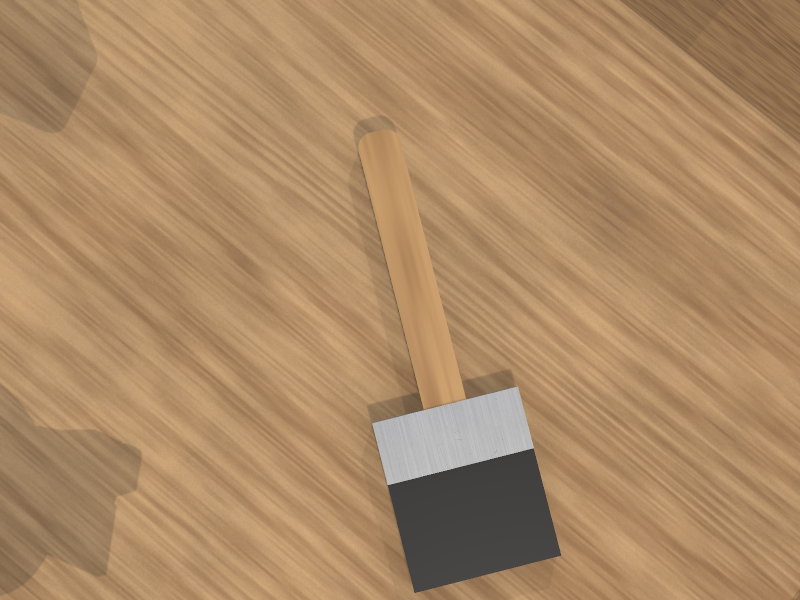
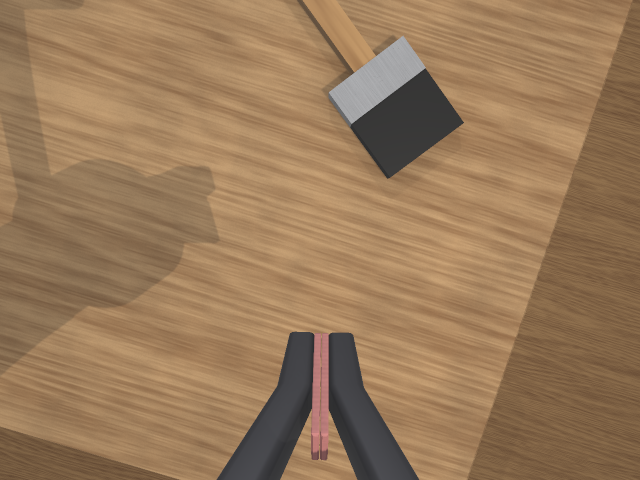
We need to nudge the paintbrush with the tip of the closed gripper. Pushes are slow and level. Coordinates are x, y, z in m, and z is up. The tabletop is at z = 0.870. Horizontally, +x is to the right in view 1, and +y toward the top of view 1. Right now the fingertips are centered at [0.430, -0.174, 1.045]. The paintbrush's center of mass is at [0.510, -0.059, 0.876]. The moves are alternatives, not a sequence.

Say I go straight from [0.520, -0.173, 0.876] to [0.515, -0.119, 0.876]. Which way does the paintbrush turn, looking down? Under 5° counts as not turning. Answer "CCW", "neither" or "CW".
neither

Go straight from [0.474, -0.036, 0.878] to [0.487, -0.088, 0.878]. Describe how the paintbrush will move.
It slides, and turns counterclockwise by about 20° (seen from above).

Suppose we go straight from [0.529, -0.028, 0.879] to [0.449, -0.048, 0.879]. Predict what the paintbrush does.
It slides, and turns counterclockwise by about 50° (seen from above).

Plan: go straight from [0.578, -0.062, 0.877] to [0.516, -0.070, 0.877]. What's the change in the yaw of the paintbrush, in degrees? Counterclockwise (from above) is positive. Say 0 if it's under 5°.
-18

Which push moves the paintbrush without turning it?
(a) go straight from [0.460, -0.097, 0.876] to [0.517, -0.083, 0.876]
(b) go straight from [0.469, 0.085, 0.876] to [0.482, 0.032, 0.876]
(b)

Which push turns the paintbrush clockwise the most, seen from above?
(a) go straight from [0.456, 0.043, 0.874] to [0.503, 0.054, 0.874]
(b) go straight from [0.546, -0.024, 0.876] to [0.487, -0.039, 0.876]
(a)
